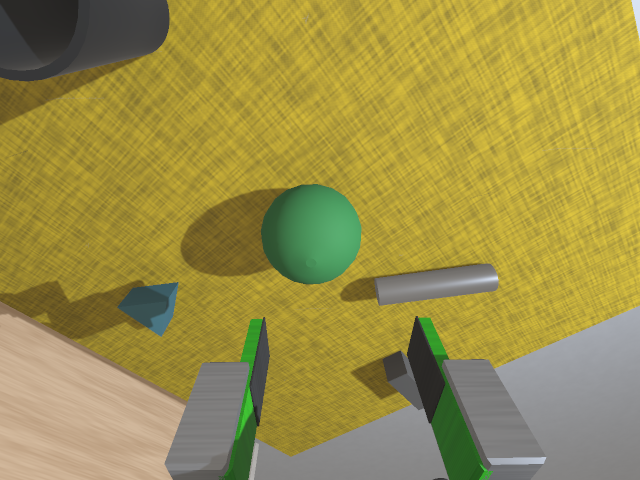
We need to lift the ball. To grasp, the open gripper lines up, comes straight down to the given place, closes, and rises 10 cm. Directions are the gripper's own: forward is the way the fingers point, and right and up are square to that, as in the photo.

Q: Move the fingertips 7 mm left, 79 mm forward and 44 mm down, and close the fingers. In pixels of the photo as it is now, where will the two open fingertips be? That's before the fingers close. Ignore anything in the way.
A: (278, 291) and (360, 291)

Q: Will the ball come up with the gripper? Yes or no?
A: No

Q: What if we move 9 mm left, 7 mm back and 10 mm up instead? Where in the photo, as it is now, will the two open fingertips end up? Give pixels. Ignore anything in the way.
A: (238, 333) and (396, 331)

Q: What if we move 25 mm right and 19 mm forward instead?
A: (327, 304) and (453, 303)

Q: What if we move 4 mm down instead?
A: (268, 344) and (409, 342)

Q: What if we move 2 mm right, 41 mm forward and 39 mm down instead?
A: (285, 328) and (383, 327)

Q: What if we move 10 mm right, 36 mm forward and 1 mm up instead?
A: (297, 278) and (411, 278)

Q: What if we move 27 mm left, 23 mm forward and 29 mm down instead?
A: (226, 341) and (338, 340)

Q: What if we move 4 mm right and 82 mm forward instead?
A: (290, 236) and (381, 236)

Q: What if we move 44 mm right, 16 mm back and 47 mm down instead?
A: (371, 437) and (502, 435)
